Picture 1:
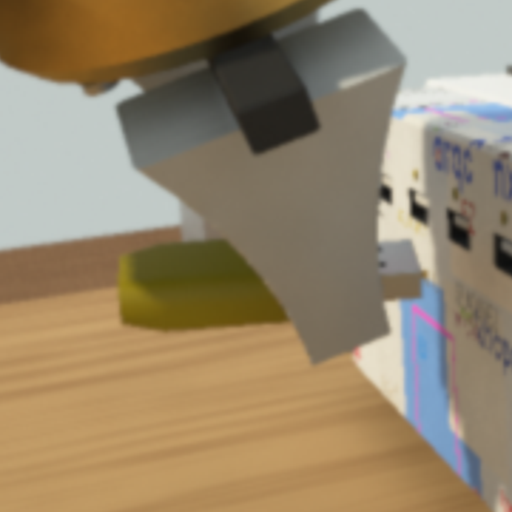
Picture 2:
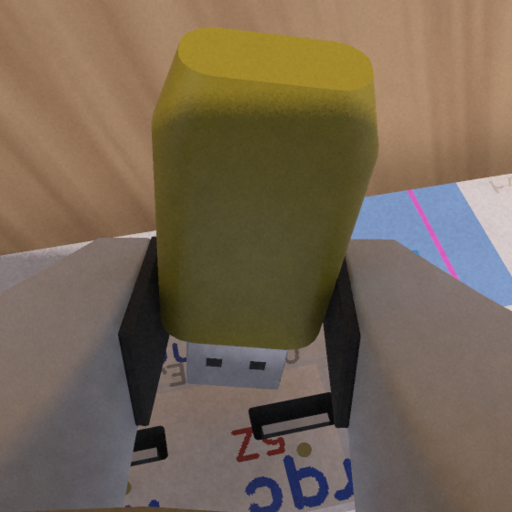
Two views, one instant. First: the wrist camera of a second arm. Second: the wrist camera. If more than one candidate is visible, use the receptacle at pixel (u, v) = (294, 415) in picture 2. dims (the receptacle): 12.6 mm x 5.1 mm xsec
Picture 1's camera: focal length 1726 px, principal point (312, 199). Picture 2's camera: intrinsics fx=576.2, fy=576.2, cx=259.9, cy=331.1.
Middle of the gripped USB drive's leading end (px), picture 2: (233, 372)
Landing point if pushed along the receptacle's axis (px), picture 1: (473, 263)
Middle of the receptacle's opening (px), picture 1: (458, 229)
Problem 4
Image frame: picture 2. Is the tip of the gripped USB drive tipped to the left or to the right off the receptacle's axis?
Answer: Left
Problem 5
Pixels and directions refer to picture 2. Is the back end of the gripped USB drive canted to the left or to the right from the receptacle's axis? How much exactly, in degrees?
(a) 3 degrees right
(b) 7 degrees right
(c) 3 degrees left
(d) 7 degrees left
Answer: b
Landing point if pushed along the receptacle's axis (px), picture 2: (235, 402)
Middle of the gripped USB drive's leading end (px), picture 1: (417, 268)
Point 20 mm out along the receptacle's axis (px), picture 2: (301, 337)
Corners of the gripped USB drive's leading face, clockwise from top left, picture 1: (411, 238), (422, 270), (423, 299), (412, 265)
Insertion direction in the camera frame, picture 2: [0.01, 0.56, 0.83]
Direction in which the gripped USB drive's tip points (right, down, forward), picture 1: [1.00, -0.07, 0.06]
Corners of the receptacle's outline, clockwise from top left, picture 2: (247, 408), (332, 391), (342, 422), (254, 441)
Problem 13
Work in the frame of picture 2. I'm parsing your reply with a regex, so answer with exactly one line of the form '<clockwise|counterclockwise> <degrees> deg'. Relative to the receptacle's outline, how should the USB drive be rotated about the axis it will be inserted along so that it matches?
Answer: counterclockwise 13 deg
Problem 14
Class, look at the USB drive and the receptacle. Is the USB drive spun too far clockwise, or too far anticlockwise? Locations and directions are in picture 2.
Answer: clockwise
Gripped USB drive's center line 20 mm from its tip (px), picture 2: (247, 271)
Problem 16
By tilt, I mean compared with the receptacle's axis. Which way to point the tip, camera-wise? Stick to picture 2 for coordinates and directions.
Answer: Away from the camera.
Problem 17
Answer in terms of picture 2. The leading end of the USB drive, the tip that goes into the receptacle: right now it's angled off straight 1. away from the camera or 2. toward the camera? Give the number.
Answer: 2
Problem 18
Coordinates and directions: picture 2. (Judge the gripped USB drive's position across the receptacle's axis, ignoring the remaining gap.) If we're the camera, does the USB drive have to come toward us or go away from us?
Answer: toward us
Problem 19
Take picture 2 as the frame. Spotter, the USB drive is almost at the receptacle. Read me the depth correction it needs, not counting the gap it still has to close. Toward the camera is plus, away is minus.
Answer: +2 mm
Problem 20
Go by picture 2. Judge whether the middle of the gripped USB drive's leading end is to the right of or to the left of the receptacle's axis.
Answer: Left
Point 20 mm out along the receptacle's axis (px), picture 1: (328, 241)
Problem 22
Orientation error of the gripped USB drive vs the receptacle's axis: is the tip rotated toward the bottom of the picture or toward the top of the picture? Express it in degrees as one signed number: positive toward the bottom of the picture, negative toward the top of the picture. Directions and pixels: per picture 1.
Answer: 1
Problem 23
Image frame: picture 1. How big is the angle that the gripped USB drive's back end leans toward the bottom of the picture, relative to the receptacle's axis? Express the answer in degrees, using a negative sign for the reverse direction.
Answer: -1
